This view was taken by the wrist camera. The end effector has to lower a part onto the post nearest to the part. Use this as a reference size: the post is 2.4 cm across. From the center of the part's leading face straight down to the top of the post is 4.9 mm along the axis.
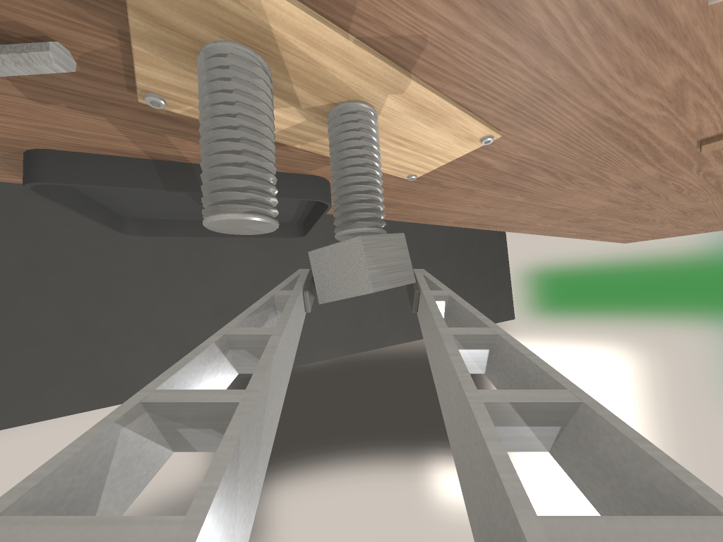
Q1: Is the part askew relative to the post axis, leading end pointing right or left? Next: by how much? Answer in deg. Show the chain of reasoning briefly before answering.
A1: Leading end at (354, 247)
20 mm back along its center line: (364, 292)
If it were straight, that would be at (357, 293)
The difference has a component of 7.1 px right
At about 2.35 px/mm, that's 7.1 / 2.35 = 3.0 mm
Its back end leans asin(3.0 / 20) = 9° that way, so its leading end points left
Answer: 9 degrees left
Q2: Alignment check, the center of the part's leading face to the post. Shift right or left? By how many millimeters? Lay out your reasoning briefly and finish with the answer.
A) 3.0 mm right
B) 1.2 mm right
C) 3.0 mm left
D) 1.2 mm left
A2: Leading end at (354, 247), post at (360, 237)
Gap along the axis ≈ 4.9 mm
Pushed straight on, it lands at (353, 236)
Its miss has a component of 6.8 px left
Scale that way ≈ 2.28 px/mm
Offset = 6.8 / 2.28 = 3.0 mm
Answer: A
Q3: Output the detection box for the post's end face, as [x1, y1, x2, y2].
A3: [336, 232, 384, 242]
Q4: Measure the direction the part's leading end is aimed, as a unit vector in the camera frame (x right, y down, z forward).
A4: [-0.22, -0.97, 0.07]
